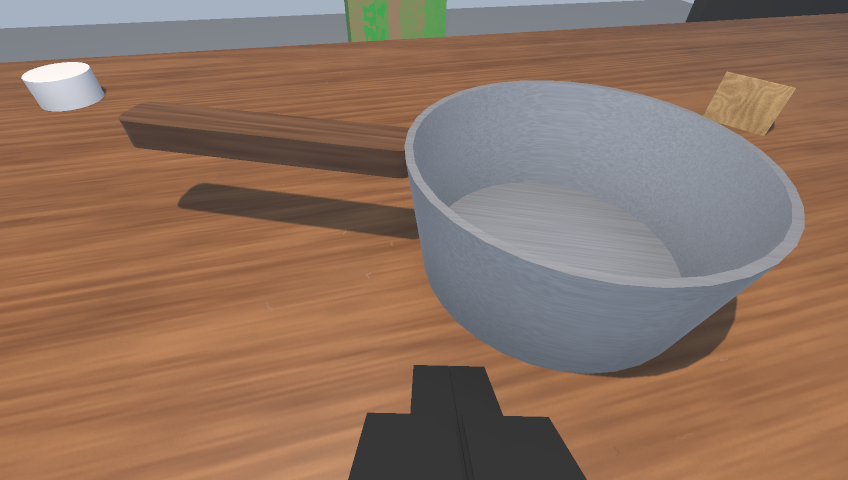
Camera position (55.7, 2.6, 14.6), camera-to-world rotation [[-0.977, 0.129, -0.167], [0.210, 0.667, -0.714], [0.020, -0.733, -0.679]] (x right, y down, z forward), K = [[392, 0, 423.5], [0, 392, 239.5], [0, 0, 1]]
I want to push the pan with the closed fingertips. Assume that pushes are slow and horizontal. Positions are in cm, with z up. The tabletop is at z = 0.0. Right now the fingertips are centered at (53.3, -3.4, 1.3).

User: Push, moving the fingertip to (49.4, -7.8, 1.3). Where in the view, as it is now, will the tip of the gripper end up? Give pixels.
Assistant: (507, 284)

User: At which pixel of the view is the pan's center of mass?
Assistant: (542, 219)

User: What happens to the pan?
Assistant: It slides along with almost no turn.
